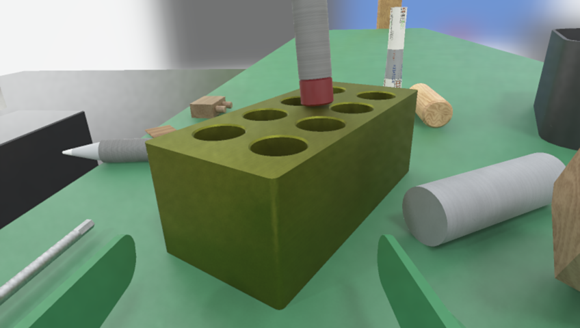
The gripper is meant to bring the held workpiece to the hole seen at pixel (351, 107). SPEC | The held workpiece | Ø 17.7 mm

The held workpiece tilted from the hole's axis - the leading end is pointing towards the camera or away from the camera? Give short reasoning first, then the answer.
If it were straight, the held workpiece would be seen about 76° from end-on
It's seen about 82° from end-on
Its back end leans 82 - 76 = 6° away from the camera, so its leading end points towards the camera
Answer: towards
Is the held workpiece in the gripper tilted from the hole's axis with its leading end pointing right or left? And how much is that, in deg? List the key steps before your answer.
Leading end at [317, 103]
30 mm back along its center line: [312, 45]
If it were straight, that would be at [317, 45]
The difference has a component of 5.1 px left
At about 1.95 px/mm, that's 5.1 / 1.95 = 2.6 mm
Its back end leans asin(2.6 / 30) = 5° that way, so its leading end points right
Answer: right, 5°
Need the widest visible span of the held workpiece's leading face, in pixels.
29 px
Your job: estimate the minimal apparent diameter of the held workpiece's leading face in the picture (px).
4 px
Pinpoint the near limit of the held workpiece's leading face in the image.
[316, 105]
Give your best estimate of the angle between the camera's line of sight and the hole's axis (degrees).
75°
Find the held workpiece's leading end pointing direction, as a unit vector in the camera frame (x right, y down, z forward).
[0.10, 0.95, 0.29]
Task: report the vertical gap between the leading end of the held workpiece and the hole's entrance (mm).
1.2 mm
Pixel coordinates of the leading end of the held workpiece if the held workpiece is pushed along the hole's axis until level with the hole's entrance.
[317, 106]
